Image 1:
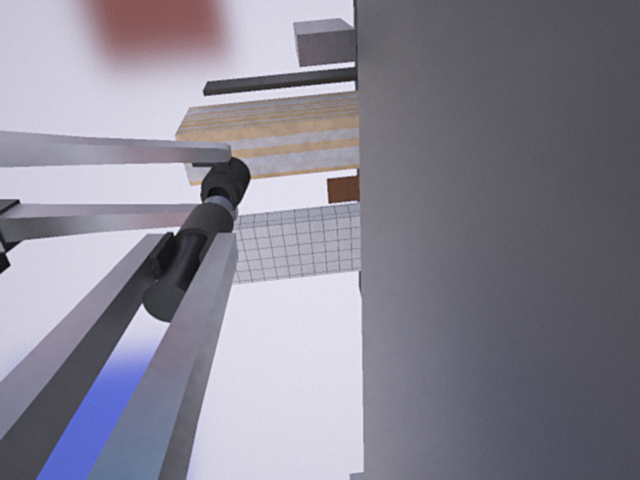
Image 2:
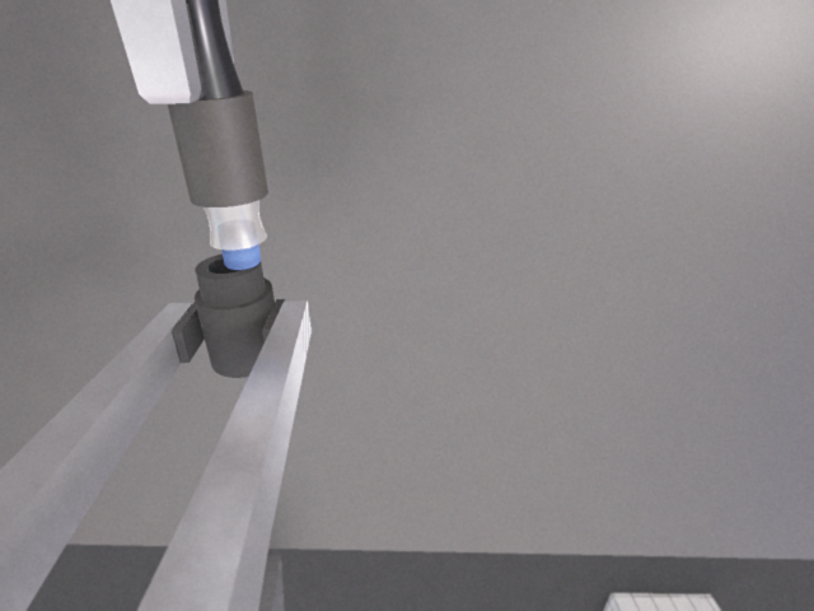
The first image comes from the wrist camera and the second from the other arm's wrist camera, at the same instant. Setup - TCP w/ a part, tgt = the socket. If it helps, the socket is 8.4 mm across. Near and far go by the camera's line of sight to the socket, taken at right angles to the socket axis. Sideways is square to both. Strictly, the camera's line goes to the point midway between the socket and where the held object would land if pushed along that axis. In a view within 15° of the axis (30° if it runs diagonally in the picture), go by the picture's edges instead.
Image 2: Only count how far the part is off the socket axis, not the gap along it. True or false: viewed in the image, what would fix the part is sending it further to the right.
False

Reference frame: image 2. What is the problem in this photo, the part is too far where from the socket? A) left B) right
B

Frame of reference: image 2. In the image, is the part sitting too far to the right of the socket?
Yes
